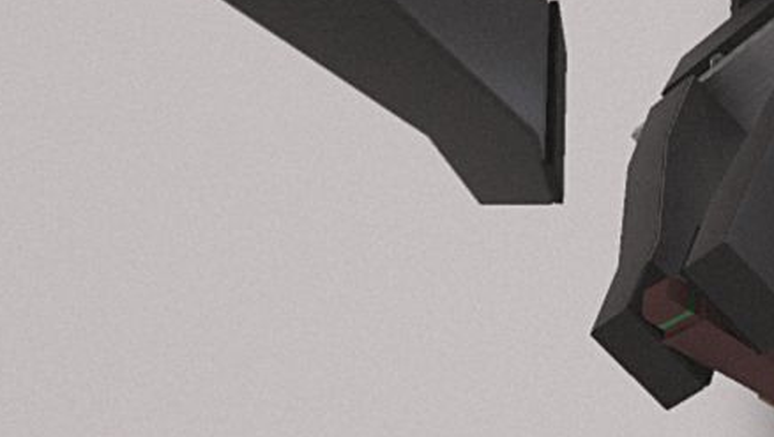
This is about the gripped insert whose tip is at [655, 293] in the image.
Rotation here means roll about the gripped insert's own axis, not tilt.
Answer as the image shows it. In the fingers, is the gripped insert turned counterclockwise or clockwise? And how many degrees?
Clockwise, 9°

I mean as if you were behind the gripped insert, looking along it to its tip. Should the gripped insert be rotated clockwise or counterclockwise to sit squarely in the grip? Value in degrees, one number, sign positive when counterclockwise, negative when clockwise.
-9
